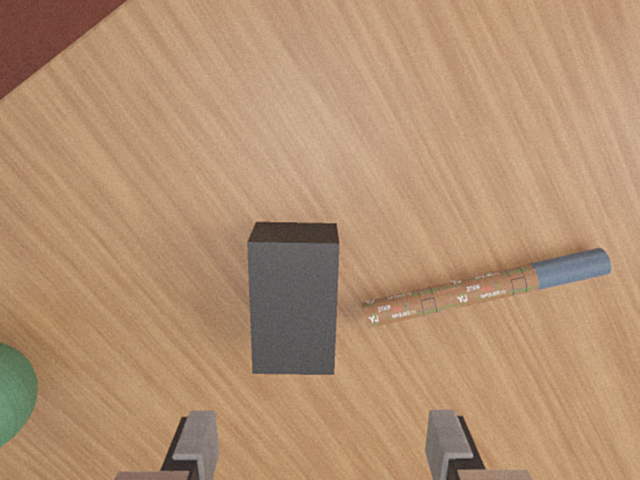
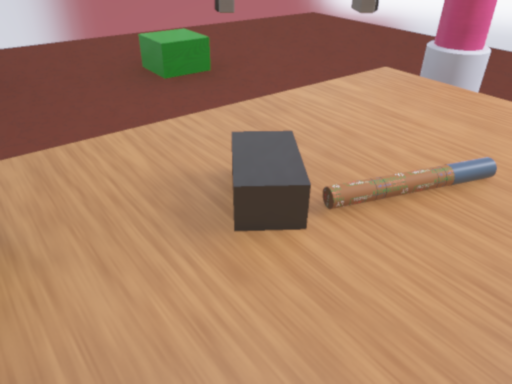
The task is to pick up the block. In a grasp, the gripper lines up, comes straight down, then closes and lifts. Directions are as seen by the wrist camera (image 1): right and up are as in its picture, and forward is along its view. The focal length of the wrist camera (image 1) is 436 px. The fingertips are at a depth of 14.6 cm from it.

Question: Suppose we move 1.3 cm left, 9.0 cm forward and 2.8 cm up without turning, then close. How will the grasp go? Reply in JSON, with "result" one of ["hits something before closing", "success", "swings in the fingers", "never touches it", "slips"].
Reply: {"result": "success"}
